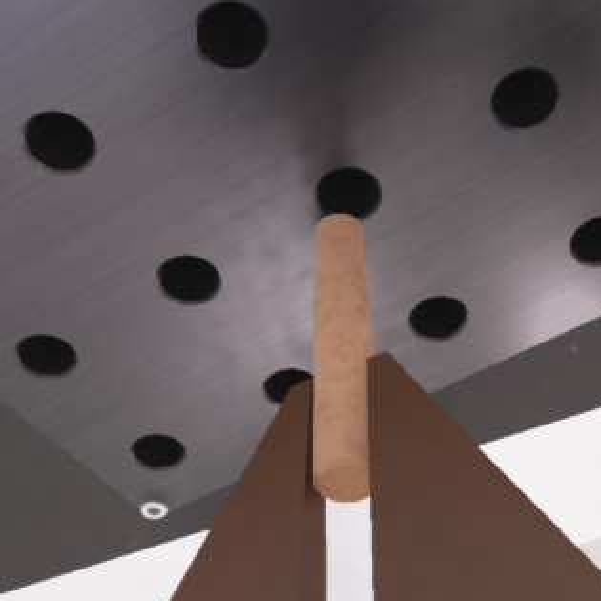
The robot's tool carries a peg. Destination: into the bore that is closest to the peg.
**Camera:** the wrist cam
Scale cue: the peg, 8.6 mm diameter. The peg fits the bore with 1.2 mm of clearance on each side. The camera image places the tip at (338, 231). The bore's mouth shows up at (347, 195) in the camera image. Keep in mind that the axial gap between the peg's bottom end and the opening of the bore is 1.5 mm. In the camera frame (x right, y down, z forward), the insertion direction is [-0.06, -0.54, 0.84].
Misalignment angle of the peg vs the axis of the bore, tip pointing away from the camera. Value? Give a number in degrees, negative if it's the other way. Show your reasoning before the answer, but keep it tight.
Tip at (338, 231)
50 mm back along its center line: (347, 467)
If it were straight, that would be at (354, 464)
The difference has a component of 2.2 px away from the camera
At about 5.21 px/mm, that's 2.2 / 5.21 = 0.4 mm
Its rear end leans asin(0.4 / 50) = 0° that way
Answer: 0
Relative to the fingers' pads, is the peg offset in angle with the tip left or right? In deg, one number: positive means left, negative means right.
1
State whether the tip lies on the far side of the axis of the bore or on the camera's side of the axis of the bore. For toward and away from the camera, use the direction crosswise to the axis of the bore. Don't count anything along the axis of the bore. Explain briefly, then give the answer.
Tip at (338, 231), bore at (347, 195)
Gap along the axis ≈ 1.5 mm
Pushed straight in, it lands at (338, 226)
Its miss has a component of 29.8 px away from the camera
Scale that way ≈ 4.66 px/mm
Offset = 29.8 / 4.66 = 6.4 mm
Answer: far side
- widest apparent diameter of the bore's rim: 62 px
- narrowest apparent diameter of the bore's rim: 52 px
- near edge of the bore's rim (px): (345, 169)
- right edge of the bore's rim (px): (378, 193)
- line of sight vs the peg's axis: 36 degrees
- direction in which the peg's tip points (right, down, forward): [-0.04, -0.55, 0.83]
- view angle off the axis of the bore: 33 degrees
